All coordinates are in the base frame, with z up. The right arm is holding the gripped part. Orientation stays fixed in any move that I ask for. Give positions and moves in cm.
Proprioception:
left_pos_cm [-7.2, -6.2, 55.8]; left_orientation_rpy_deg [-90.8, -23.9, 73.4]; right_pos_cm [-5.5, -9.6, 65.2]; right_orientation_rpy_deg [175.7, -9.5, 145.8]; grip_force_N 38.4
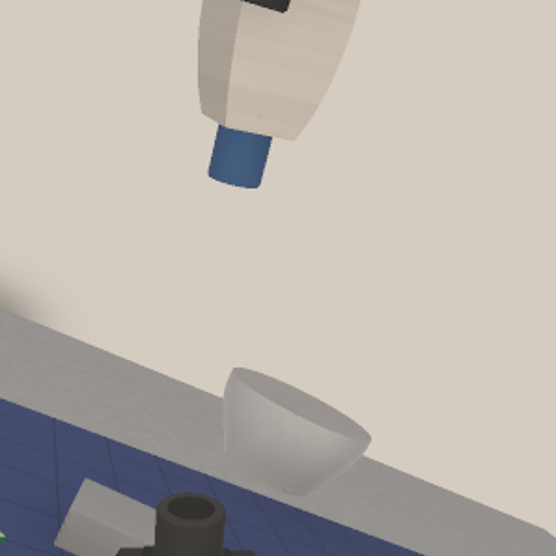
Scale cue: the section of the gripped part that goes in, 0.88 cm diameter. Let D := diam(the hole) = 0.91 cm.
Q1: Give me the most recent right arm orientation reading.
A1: [175.7, -9.5, 145.8]
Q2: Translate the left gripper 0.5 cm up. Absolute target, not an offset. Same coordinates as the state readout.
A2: [-7.2, -6.2, 56.3]
